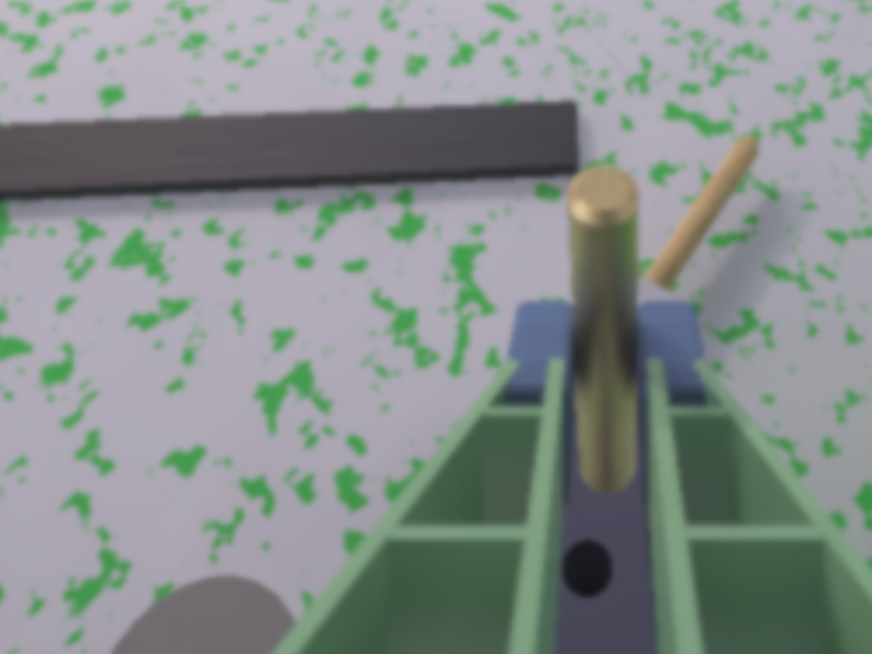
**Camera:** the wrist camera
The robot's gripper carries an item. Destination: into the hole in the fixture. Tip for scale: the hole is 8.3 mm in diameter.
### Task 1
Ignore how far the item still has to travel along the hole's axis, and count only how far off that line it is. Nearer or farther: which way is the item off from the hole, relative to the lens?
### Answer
Farther
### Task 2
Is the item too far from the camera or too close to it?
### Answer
Too far from the camera, by 1.9 mm.
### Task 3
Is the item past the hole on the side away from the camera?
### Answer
Yes
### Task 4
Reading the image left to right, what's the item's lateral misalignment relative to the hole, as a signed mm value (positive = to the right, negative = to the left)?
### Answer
+3.1 mm
